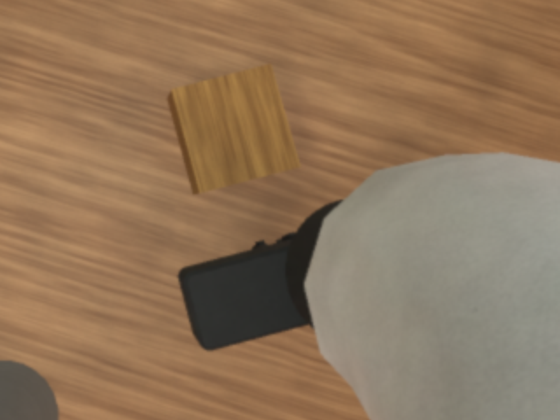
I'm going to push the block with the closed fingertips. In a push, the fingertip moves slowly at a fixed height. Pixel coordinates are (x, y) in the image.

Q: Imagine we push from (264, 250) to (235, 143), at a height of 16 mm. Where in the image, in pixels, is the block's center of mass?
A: (230, 131)

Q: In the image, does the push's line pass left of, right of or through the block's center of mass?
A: Through it

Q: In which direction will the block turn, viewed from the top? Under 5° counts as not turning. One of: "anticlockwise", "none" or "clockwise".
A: none
